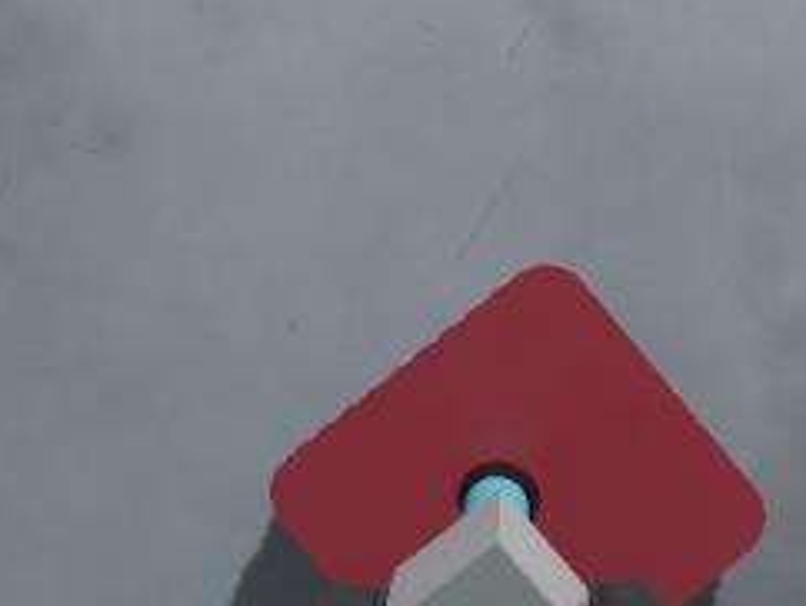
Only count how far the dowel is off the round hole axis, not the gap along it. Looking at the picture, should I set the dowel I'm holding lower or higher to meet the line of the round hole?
lower
